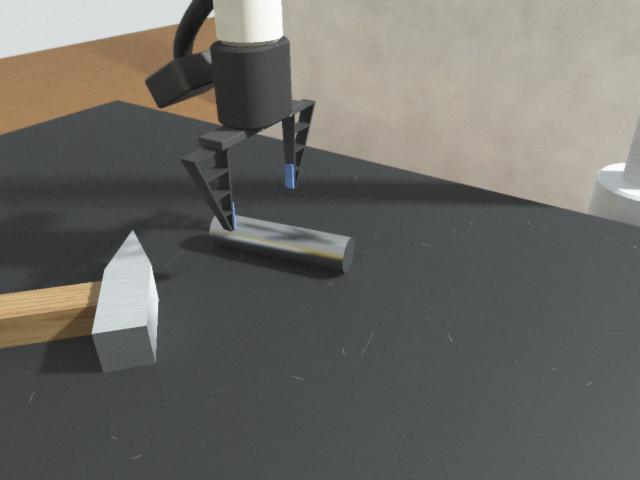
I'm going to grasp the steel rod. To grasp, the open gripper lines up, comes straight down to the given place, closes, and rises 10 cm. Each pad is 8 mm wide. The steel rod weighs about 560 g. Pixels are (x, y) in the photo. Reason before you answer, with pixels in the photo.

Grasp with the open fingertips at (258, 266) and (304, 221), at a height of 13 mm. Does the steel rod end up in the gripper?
Way in: clear.
The fingers overlap it by 15 mm from their tips.
Width at the pads: 28 mm
Once gripped, the pads press on it head-on.
Weight: about 560 g
Center of mass: (280, 241), 2 mm horizontally from the middle of where it's gripped
The pads can hold that.
Answer: Yes.
